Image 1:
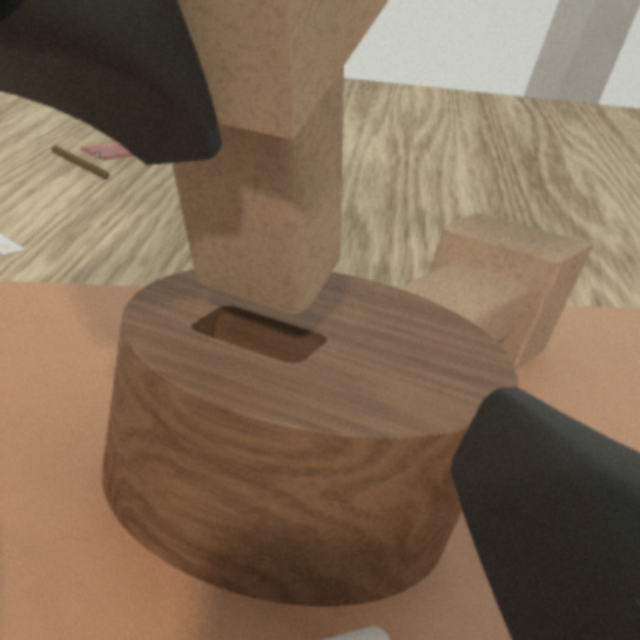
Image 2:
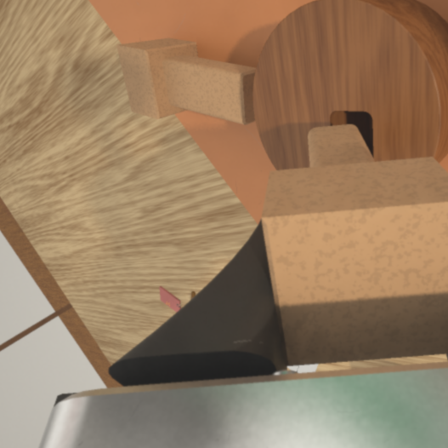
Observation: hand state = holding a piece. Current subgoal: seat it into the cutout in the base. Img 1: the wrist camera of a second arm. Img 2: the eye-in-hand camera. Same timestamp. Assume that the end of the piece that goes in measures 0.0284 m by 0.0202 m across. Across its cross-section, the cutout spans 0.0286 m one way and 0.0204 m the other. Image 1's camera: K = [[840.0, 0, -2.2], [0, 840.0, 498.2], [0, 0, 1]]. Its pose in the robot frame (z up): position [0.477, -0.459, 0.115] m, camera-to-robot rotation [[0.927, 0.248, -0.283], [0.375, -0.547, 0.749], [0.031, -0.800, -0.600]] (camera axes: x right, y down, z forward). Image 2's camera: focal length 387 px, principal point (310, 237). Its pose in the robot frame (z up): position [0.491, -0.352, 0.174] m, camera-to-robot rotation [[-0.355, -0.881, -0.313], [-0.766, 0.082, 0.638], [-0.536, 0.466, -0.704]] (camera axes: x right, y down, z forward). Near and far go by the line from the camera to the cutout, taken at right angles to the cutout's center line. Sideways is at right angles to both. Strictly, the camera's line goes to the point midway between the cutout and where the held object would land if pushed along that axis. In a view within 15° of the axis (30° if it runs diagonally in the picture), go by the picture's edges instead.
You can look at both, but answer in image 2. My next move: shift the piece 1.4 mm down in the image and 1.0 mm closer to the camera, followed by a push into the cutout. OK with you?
Not yet. That move goes the wrong way. Swing the piece's tail end 18 deg up in the image and 30 deg farther from the camera, pivoting on its leading end. Move the piece 1.4 mm up in the image and 1.0 mm closer to the camera. Then push it straight in.
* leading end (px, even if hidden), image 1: (266, 268)
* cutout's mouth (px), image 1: (258, 332)
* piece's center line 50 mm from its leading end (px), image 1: (249, 91)
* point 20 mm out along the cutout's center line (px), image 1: (277, 252)
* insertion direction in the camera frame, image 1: [-0.03, 0.80, 0.60]
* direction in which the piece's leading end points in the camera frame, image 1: [0.33, 0.41, 0.85]
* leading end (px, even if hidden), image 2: (334, 160)
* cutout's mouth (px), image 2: (351, 144)
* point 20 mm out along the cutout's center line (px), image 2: (328, 159)
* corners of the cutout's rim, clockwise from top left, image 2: (329, 110), (372, 111), (374, 178), (333, 173)
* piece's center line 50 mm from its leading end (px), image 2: (347, 213)
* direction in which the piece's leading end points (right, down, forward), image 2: [-0.03, -0.49, 0.87]
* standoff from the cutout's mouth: 15.6 mm
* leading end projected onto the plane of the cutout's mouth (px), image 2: (351, 148)
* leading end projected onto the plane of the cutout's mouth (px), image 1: (252, 330)

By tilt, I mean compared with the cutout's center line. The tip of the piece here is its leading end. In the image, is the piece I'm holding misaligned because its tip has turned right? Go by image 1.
Yes

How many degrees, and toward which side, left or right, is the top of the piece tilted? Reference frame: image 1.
11 degrees, left
